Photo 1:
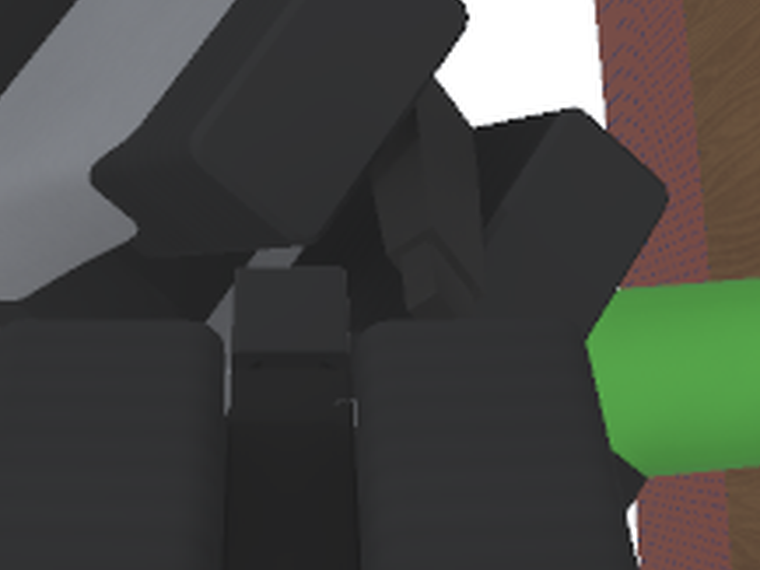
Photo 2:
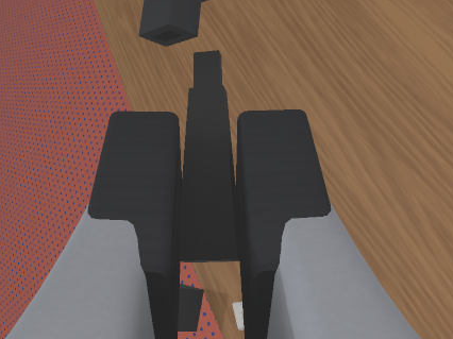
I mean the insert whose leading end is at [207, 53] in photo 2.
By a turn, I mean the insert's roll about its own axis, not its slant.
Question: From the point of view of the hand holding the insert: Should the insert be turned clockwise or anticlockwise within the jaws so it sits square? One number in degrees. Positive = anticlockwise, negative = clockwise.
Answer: -12
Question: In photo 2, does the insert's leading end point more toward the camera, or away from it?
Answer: Away
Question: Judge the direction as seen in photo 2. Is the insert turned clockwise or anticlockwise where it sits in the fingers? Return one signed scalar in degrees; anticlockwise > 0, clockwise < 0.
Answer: +12
